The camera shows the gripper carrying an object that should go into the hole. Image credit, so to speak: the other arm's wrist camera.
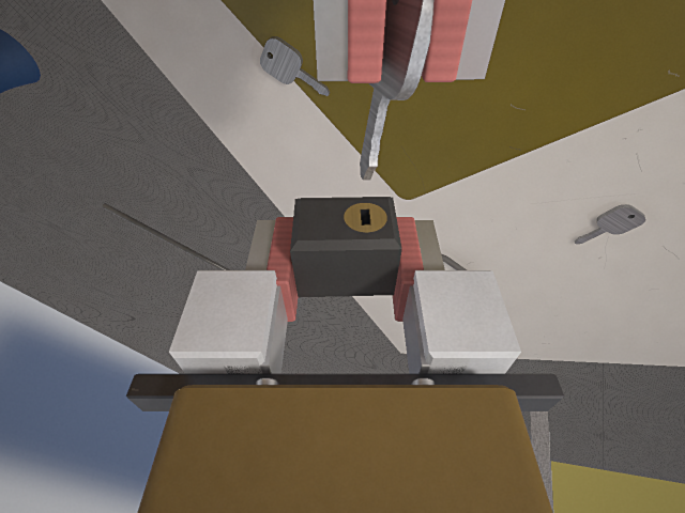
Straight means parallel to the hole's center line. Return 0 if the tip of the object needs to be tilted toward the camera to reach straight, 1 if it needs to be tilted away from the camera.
1

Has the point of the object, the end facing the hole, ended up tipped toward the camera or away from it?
Toward the camera

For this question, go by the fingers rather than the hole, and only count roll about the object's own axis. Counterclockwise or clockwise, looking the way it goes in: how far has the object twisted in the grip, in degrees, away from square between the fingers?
counterclockwise, 17.1 degrees

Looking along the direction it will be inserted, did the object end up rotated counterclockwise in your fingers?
Yes

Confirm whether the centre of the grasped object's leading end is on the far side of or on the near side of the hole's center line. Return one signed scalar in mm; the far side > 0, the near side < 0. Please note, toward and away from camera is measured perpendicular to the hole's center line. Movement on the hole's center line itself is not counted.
+4.3

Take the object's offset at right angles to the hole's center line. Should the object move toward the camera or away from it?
toward

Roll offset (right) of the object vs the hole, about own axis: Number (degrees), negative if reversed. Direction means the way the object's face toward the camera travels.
+16.4

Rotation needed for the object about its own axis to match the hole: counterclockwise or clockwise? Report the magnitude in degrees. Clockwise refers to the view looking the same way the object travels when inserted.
clockwise, 16.4°

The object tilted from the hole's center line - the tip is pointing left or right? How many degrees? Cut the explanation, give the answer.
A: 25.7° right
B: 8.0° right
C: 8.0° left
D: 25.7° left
C

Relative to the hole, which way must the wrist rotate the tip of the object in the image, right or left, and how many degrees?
Right, 8.0 degrees

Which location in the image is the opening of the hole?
(365, 217)

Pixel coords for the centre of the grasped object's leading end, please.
(365, 178)

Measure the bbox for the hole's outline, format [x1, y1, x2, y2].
[360, 209, 371, 225]

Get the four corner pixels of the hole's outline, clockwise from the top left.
(360, 209), (369, 209), (371, 225), (361, 225)

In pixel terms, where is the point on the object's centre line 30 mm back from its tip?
(391, 54)

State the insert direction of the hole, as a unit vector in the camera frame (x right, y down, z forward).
[0.00, 0.65, 0.76]

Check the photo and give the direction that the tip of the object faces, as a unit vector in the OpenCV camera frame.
[-0.15, 0.76, 0.63]

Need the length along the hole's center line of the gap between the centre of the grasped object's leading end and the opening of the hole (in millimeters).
10.2 mm

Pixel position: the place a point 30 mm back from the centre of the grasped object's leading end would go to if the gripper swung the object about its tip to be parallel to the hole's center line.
(371, 60)

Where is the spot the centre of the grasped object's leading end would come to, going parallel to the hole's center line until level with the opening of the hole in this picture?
(364, 206)

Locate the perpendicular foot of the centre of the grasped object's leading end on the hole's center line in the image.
(367, 188)
